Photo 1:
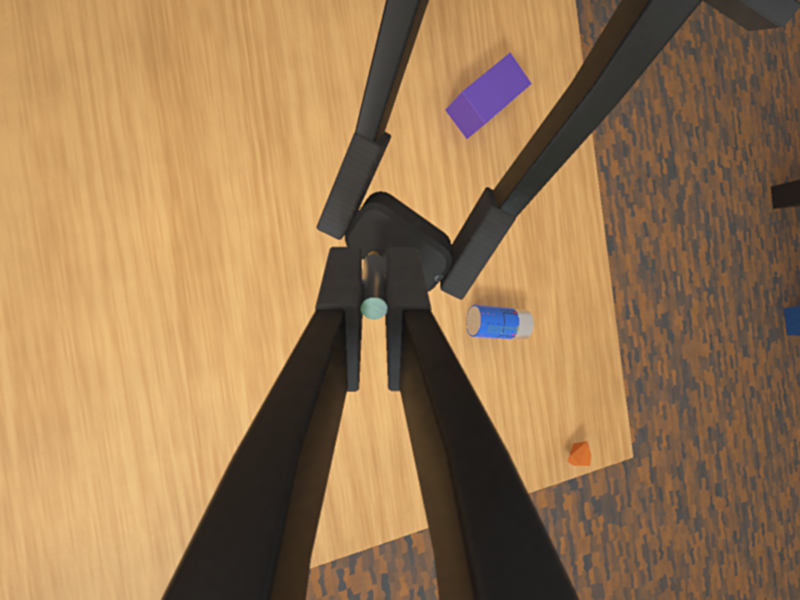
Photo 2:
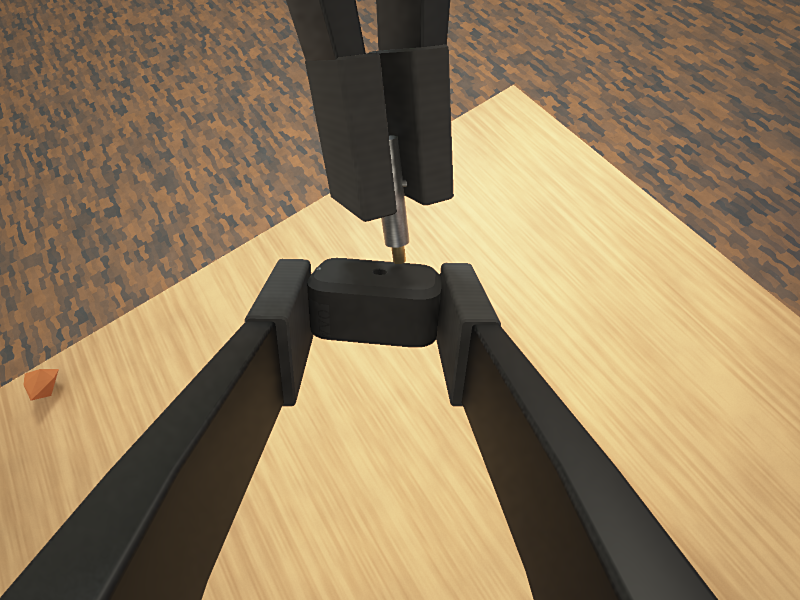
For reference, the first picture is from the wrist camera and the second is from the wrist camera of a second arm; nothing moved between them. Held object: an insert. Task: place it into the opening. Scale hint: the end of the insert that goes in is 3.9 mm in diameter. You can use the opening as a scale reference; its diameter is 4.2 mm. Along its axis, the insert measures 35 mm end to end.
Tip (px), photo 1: [373, 256]
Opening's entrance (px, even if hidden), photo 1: [394, 253]
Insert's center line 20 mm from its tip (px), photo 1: [373, 283]
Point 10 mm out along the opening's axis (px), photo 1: [390, 264]
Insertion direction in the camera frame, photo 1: [0.09, -0.47, 0.88]
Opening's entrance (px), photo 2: [379, 271]
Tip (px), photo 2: [399, 261]
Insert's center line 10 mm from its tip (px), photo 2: [395, 229]
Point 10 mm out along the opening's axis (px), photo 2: [380, 239]
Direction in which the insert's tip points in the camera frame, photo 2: [0.11, 0.86, 0.50]
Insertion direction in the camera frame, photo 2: [-0.05, 0.88, 0.48]
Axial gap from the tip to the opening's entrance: 2 mm
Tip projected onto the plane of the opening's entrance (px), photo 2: [399, 266]
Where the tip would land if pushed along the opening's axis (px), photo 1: [374, 254]
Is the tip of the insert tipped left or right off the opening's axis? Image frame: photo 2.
Right
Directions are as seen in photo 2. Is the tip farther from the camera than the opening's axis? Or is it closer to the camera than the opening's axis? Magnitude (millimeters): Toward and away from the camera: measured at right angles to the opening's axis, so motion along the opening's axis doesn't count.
4 mm farther
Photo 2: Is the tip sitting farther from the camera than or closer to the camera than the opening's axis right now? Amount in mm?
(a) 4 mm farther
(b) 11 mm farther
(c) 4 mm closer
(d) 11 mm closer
a
